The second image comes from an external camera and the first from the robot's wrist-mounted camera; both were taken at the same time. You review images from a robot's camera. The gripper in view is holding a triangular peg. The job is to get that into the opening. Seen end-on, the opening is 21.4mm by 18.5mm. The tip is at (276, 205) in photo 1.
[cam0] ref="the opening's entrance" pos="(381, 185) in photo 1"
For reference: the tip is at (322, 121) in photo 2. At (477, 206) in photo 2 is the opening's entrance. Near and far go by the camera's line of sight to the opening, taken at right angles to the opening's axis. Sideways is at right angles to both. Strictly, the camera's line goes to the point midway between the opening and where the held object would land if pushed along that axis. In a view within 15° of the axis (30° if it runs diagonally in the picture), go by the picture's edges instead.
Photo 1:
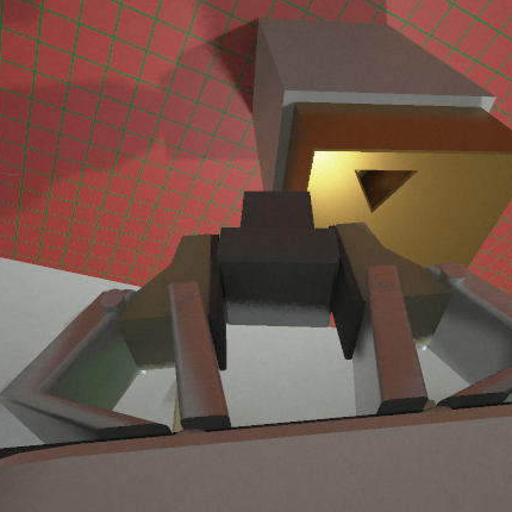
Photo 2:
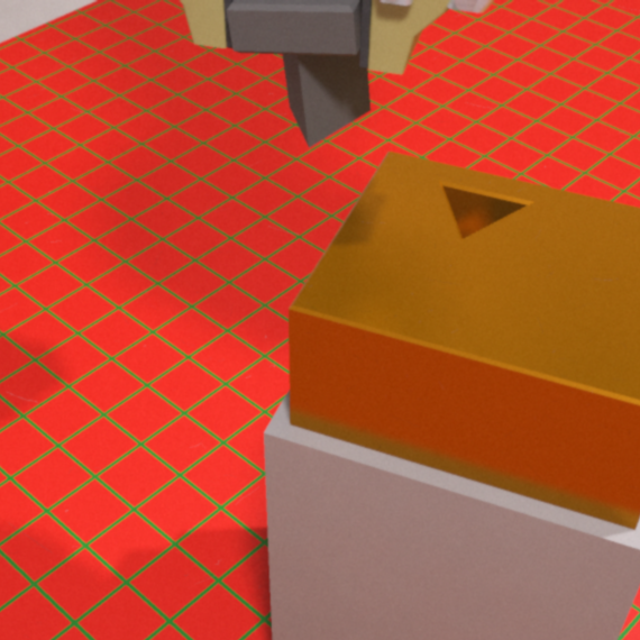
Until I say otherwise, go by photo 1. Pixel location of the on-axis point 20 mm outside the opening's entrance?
(403, 223)
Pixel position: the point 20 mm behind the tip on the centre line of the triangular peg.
(277, 251)
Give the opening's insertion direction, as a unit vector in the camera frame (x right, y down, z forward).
[-0.06, -0.60, 0.80]
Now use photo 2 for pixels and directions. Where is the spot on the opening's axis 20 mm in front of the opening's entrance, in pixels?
(488, 133)
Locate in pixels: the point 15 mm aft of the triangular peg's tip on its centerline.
(316, 63)
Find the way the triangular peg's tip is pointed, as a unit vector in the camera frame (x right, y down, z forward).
[0.12, 0.69, 0.71]
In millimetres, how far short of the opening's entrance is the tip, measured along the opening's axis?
12.9 mm
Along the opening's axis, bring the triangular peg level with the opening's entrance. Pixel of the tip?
(322, 167)
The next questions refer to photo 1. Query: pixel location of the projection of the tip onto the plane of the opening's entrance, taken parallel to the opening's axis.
(272, 181)
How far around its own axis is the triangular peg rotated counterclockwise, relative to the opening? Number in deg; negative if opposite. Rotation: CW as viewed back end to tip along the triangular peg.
+6
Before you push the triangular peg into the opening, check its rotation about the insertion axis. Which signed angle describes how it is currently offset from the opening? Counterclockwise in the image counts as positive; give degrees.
+6°
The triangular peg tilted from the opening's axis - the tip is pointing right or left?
Right
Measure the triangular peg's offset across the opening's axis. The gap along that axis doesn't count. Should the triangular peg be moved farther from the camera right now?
Yes
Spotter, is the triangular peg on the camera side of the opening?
Yes
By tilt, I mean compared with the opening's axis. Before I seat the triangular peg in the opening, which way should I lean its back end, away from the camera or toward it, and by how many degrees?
Away from the camera, by 3 degrees.
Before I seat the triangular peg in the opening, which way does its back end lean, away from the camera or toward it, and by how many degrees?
Toward the camera, by 3 degrees.
